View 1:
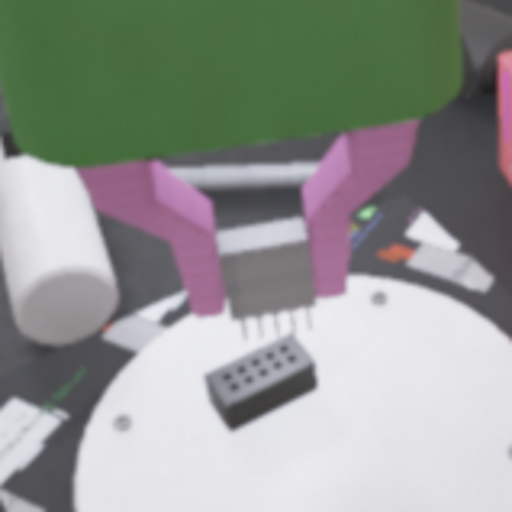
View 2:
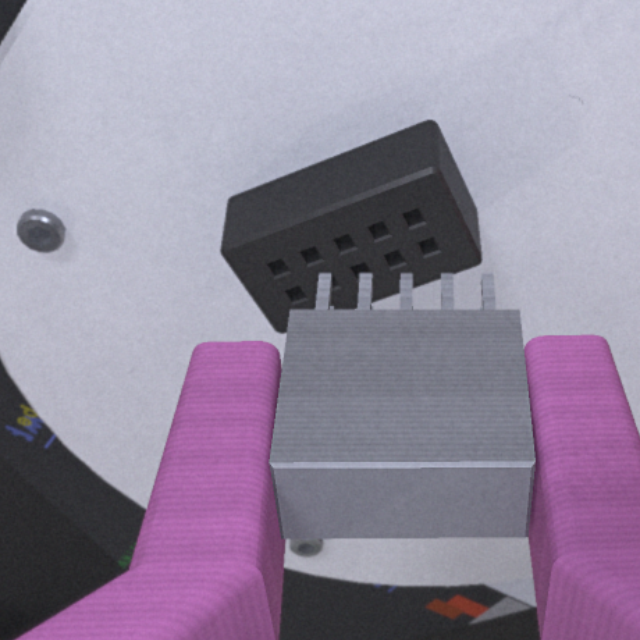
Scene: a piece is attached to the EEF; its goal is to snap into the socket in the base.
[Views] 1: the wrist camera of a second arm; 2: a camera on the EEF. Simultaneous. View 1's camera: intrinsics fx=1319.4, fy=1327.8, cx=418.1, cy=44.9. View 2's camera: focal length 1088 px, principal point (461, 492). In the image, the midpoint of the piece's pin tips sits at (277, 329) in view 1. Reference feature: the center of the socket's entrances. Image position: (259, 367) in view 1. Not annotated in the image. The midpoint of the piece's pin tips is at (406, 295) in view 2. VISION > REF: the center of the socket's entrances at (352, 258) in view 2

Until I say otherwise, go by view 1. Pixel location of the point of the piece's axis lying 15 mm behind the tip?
(268, 274)
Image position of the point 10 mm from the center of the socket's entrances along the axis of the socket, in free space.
(254, 334)
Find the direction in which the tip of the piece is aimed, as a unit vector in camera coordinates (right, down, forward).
[0.08, 0.87, 0.49]
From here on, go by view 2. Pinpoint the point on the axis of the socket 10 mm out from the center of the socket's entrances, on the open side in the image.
(351, 328)
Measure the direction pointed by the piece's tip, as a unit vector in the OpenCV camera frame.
[-0.03, -0.72, 0.69]
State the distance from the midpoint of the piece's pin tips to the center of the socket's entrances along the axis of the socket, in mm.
8.2
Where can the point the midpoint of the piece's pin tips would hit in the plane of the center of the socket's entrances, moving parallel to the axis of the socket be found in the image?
(405, 238)
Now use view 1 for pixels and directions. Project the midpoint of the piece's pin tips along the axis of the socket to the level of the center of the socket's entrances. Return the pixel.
(281, 356)
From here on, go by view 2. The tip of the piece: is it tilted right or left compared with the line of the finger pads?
Right
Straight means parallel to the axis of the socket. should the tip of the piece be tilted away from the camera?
no
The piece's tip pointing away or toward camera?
away
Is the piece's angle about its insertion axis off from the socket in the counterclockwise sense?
No.
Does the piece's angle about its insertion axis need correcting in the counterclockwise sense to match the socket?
Yes.
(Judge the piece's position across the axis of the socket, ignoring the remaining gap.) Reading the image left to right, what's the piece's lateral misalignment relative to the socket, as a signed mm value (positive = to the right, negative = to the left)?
+4.9 mm
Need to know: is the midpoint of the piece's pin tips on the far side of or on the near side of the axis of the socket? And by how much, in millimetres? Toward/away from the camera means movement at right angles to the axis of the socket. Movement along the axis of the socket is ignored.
2.4 mm to the near side
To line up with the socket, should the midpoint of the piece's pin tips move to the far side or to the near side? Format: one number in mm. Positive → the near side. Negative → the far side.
-2.4
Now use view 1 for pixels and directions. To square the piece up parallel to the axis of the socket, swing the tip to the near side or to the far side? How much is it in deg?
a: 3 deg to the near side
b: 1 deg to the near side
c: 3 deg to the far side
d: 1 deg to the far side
c
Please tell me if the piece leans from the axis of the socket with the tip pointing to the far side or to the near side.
Near side
